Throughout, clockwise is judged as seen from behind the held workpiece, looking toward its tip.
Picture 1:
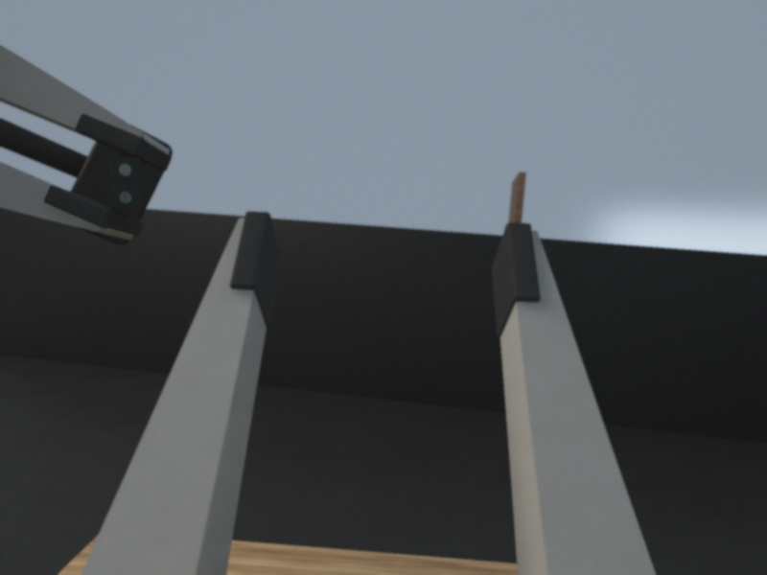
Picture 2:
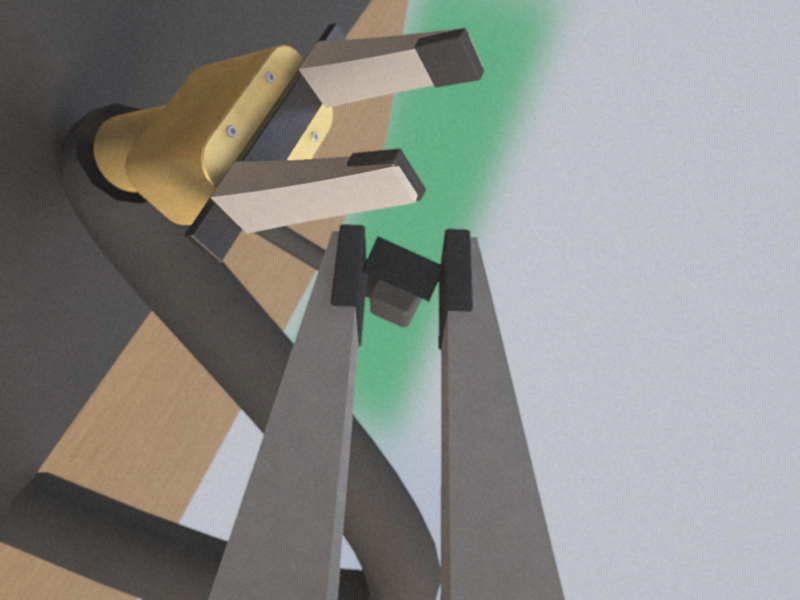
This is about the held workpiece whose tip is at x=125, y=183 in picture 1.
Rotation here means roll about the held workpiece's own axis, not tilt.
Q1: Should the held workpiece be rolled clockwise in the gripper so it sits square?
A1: No
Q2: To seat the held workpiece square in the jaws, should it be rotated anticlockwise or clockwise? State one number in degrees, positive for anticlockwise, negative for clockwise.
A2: 22
